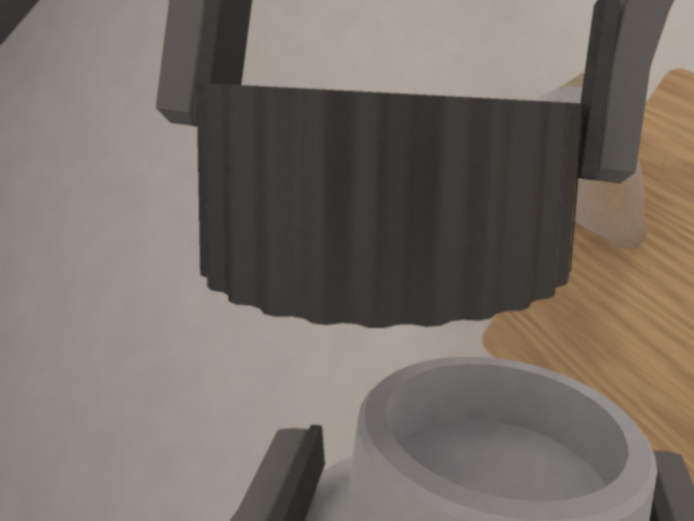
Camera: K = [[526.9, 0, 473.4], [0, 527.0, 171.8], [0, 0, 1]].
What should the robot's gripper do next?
Swing the held cap's tail end 4.5° right and 4.0° away from the camera, pivoting on its leading end. Shift the held cap 23 mm right and 5 mm away from the camera. Then push it straight on.
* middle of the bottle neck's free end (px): (505, 417)
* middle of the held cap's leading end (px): (395, 253)
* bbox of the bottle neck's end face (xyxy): [365, 356, 649, 519]
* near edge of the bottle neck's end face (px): (515, 518)
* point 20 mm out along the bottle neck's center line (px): (521, 308)
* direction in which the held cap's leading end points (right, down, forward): [-0.05, 0.99, 0.14]
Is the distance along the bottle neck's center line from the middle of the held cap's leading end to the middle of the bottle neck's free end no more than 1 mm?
no
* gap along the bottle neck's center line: 28 mm
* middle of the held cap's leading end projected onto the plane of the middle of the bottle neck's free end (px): (375, 414)
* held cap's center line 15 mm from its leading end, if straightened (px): (406, 163)
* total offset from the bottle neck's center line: 23 mm
